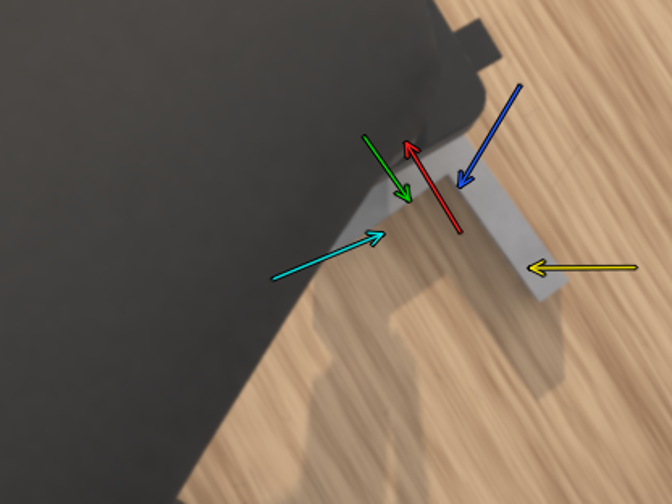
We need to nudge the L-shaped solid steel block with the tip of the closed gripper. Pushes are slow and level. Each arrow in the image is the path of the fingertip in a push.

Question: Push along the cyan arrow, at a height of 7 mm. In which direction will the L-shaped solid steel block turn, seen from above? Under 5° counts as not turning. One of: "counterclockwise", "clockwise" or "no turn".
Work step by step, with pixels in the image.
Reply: The push goes from [273, 279] to [382, 233].
In the image, it goes mostly right.
The center of mass is at [445, 207].
The push's line passes through the center of mass.
Pushing right, through the center of mass, slides it with almost no turn.
Answer: no turn
